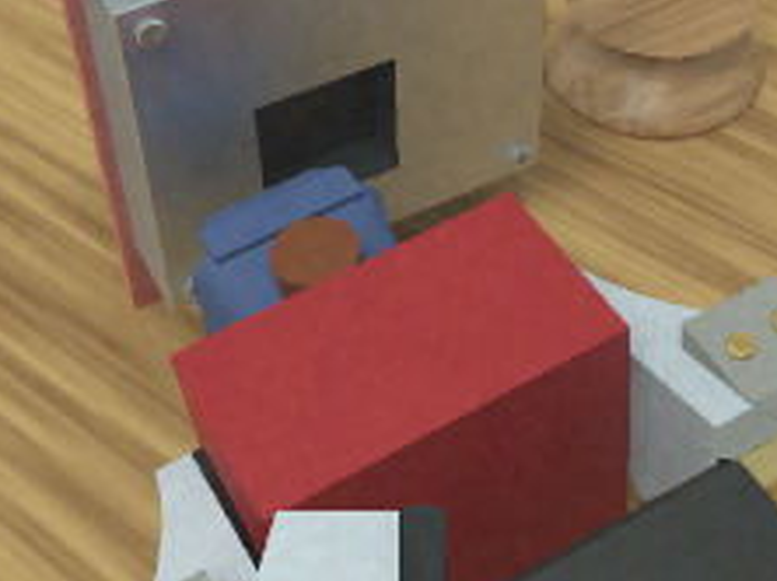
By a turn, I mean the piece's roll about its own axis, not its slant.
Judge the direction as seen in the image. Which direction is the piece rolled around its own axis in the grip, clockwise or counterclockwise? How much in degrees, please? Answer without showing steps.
0°
